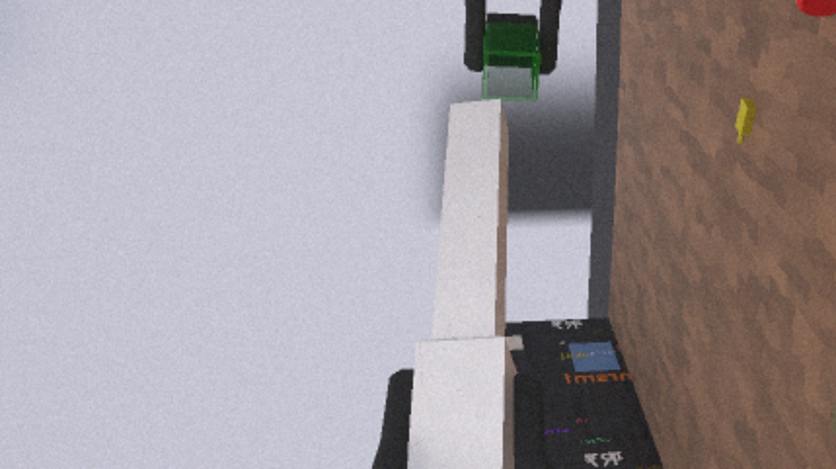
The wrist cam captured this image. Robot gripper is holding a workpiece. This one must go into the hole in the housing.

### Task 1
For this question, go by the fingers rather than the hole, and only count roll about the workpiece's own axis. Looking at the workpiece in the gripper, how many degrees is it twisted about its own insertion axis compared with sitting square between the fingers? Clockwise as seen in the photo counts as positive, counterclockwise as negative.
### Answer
-12°
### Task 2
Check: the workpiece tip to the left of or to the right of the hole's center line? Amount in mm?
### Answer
7.8 mm left
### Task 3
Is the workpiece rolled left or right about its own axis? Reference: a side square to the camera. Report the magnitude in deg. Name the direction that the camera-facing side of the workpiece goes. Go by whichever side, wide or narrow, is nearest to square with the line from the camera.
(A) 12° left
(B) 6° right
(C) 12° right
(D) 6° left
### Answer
A
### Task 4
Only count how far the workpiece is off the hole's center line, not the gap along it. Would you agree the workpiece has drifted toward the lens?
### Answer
No
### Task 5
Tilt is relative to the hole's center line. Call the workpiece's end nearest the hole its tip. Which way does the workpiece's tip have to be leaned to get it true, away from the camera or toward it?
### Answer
Away
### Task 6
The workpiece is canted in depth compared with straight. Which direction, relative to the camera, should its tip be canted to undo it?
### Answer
Away from the camera
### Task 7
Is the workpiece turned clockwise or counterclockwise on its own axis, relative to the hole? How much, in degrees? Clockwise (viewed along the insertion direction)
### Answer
12° counterclockwise
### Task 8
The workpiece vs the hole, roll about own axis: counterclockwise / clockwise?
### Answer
Counterclockwise
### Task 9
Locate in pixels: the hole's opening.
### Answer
(510, 76)
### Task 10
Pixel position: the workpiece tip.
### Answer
(480, 117)
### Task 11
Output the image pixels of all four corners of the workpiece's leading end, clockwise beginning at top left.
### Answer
(452, 103), (499, 98), (506, 130), (462, 134)
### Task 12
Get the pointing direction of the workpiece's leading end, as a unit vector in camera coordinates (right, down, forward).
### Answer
[0.03, -0.85, 0.52]
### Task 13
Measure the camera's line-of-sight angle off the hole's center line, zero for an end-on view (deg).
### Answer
26
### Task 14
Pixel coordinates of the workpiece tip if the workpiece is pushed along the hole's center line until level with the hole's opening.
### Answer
(482, 79)
